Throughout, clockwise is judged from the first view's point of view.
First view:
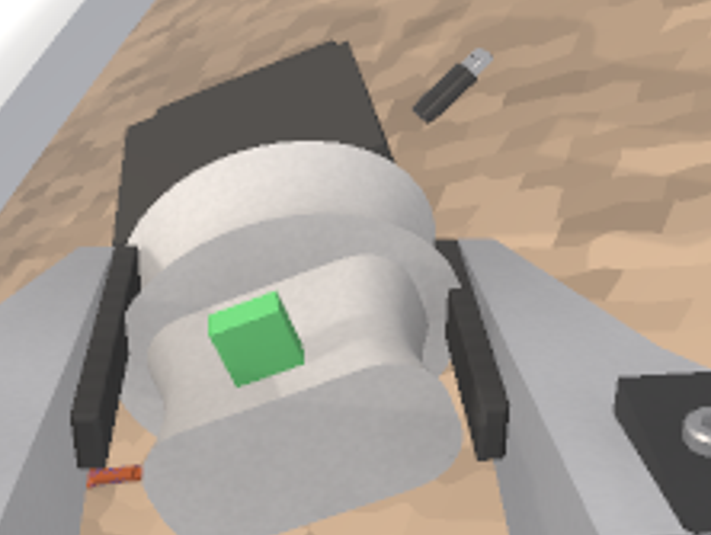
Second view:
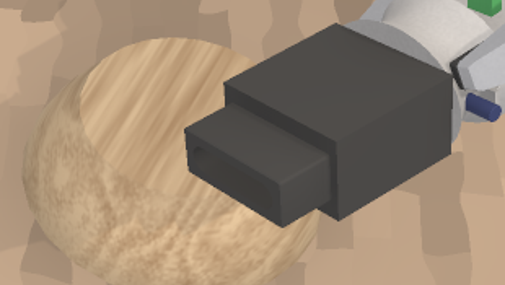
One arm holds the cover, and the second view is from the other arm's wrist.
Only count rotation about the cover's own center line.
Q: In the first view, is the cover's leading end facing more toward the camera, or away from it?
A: away
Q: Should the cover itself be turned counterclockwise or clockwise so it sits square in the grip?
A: clockwise
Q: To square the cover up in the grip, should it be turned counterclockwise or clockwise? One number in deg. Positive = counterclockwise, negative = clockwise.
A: -20
